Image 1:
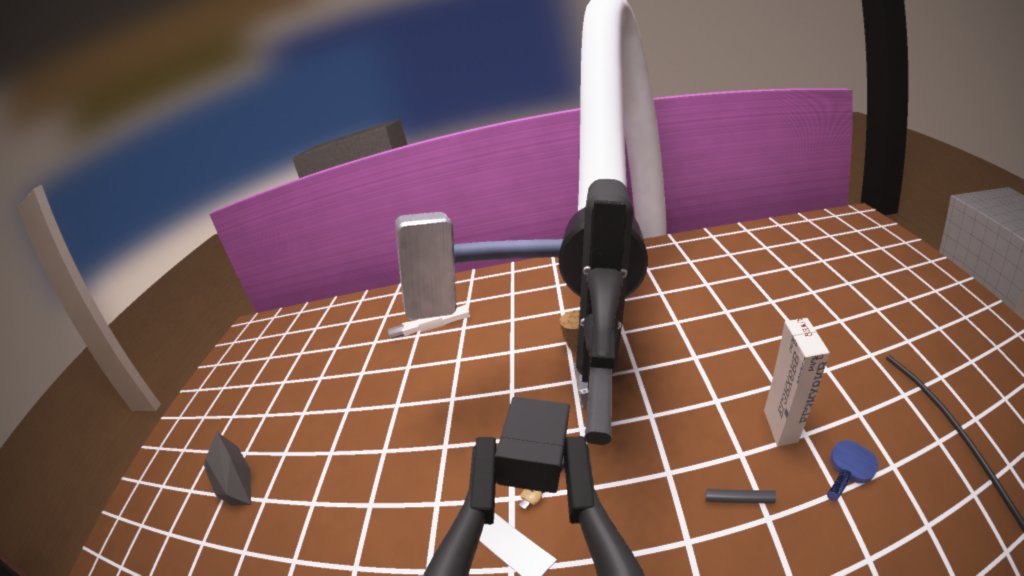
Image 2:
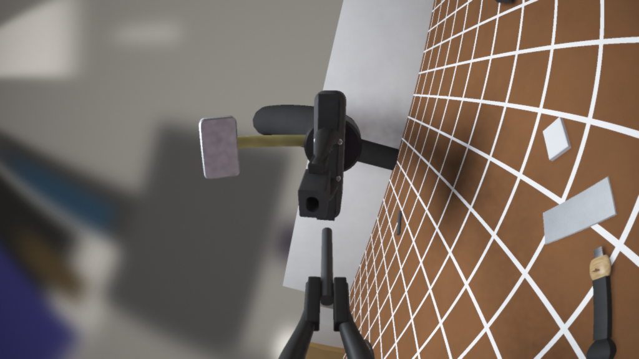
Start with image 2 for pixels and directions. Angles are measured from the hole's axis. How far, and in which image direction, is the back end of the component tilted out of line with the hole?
6° to the right
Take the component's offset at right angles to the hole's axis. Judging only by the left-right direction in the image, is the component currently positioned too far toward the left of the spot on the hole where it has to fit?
No
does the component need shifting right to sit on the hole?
no
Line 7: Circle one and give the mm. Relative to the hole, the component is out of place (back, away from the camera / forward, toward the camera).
Back, away from the camera, 20 mm
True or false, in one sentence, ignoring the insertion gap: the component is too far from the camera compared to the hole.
True, it is too far from the camera.
